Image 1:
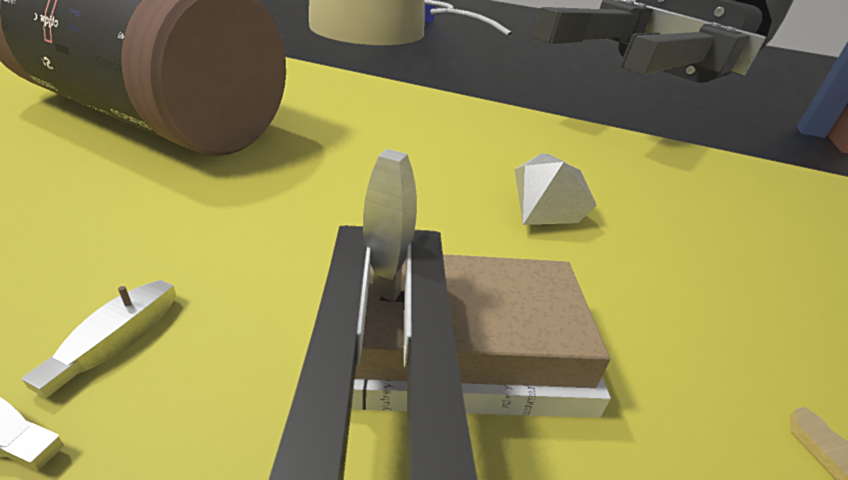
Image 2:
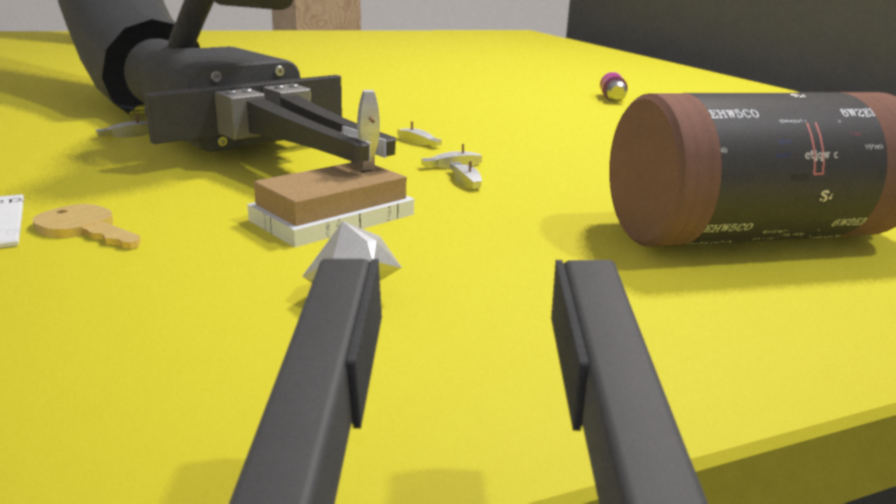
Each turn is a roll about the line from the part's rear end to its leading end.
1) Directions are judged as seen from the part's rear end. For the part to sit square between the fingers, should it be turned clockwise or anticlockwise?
Anticlockwise
